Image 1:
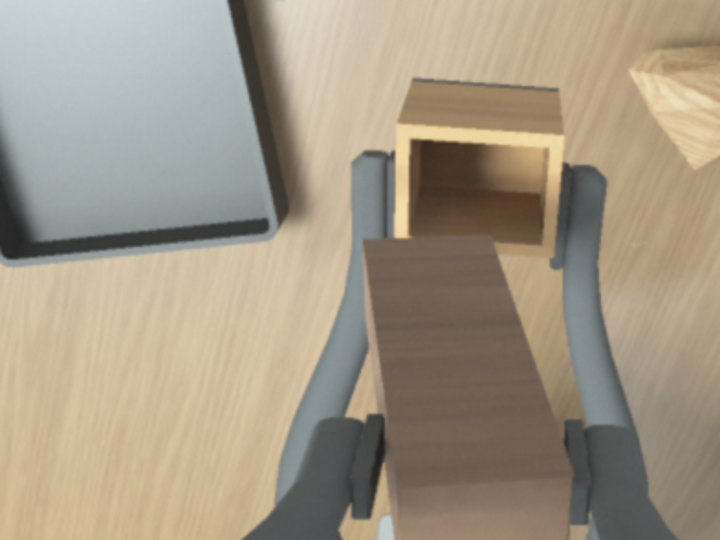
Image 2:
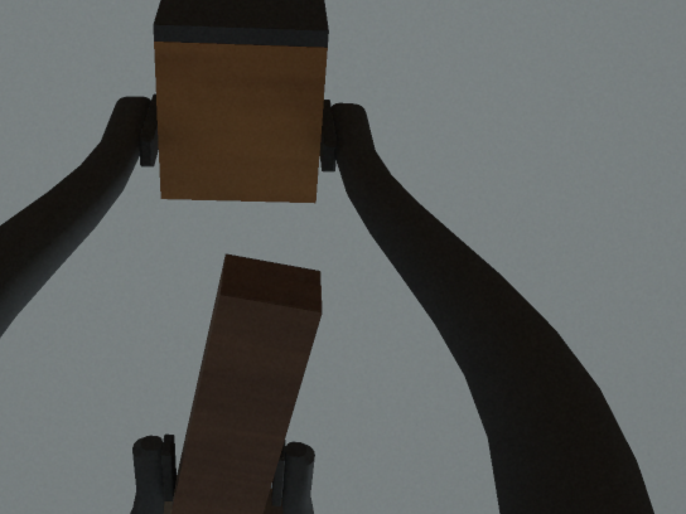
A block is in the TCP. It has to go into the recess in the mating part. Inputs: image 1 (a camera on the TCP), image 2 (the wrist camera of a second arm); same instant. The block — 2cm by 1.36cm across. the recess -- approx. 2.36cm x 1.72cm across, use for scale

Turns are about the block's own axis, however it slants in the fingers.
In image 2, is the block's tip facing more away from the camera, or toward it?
Toward
